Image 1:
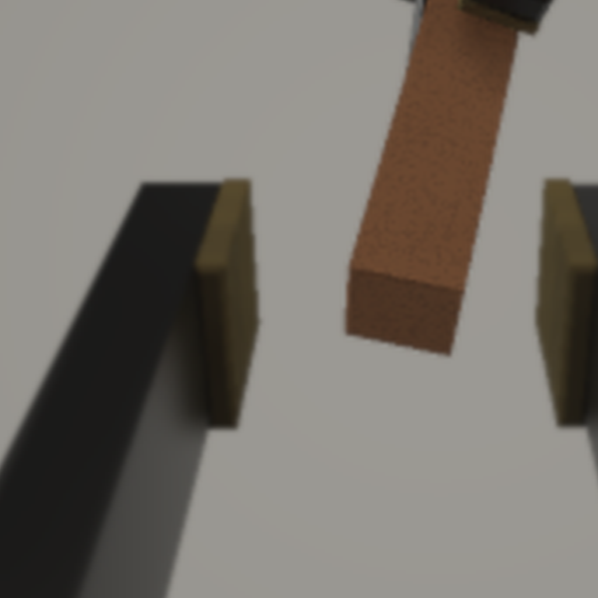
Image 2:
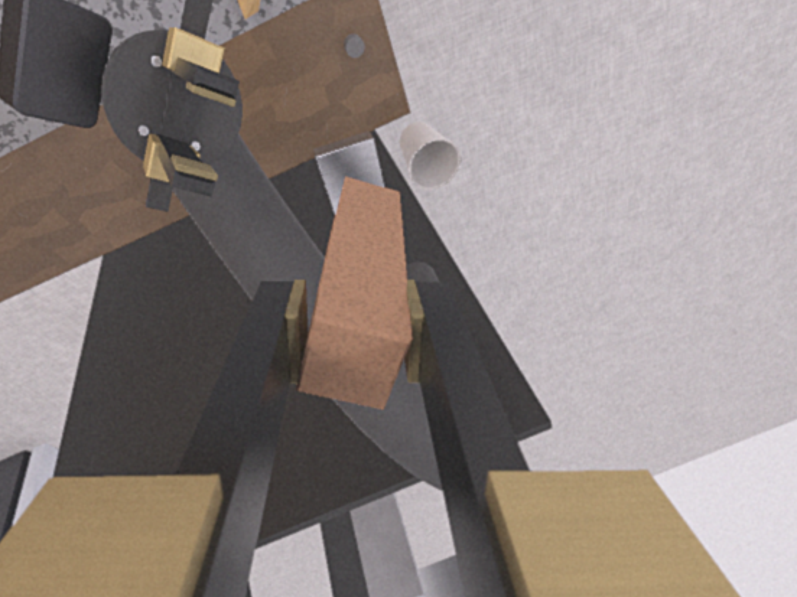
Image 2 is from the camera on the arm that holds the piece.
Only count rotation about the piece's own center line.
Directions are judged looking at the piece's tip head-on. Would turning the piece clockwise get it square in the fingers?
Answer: yes
